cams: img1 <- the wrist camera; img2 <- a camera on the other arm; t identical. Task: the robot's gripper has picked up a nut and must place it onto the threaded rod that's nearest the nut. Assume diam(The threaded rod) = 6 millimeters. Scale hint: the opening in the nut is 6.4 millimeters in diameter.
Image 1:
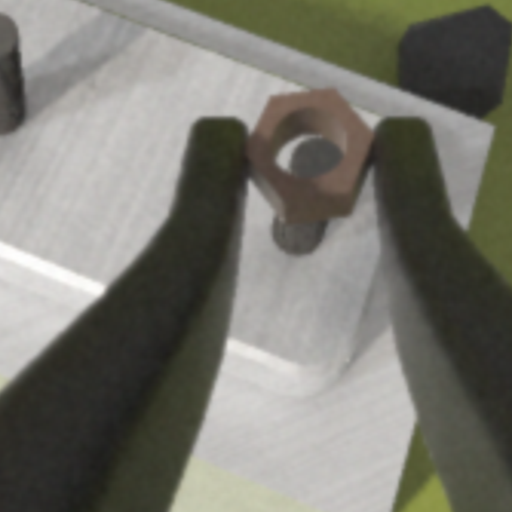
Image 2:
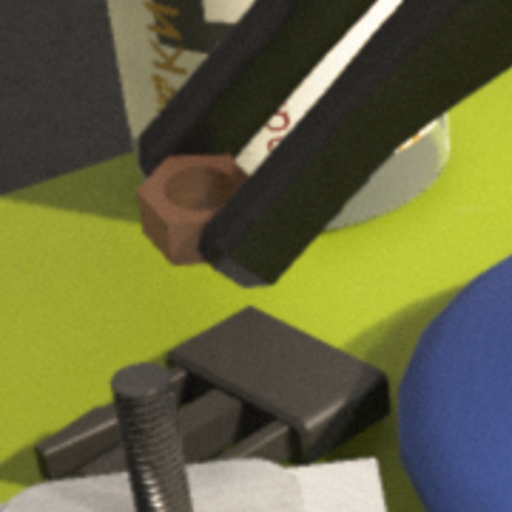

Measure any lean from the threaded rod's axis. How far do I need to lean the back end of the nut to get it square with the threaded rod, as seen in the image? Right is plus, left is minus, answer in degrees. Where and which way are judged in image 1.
10°

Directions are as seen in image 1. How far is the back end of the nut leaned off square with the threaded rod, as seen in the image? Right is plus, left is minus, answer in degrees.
-10°

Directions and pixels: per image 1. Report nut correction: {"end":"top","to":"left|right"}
{"end":"top","to":"right"}

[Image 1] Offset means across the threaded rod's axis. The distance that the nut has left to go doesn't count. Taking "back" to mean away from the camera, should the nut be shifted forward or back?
back
